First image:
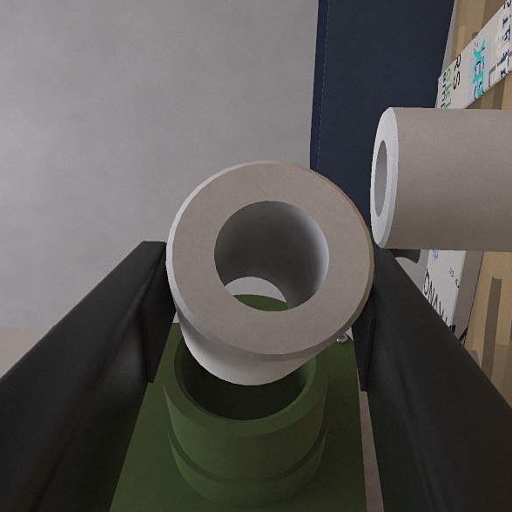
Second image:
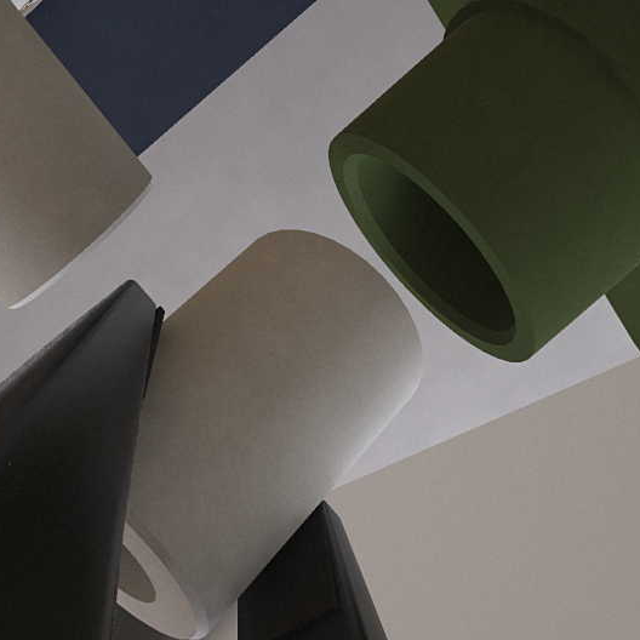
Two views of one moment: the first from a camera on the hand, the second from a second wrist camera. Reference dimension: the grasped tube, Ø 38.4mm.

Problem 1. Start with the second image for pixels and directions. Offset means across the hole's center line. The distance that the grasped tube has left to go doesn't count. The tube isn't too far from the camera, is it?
No, it isn't.
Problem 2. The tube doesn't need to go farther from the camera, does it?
Yes, it does.
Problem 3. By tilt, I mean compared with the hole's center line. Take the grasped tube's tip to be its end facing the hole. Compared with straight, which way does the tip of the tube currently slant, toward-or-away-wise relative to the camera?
Away from the camera
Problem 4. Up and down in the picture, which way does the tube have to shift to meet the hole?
Down
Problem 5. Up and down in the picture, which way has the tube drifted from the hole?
Up
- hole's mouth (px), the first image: (245, 358)
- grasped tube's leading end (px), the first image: (250, 314)
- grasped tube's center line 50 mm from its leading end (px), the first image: (268, 264)
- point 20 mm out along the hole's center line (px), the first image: (243, 317)
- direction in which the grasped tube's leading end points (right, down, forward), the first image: [-0.08, 0.25, 0.97]
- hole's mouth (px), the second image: (425, 253)
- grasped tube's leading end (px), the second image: (325, 326)
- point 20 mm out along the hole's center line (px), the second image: (338, 329)
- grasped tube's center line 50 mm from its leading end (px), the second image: (132, 521)
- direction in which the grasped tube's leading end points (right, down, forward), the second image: [0.64, -0.64, 0.42]
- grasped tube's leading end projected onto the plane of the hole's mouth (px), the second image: (419, 244)
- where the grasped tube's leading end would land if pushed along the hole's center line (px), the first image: (251, 358)
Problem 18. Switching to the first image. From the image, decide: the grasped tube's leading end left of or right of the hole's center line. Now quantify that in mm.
right, 2.0 mm
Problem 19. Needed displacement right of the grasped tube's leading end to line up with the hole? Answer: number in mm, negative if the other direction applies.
-2.0
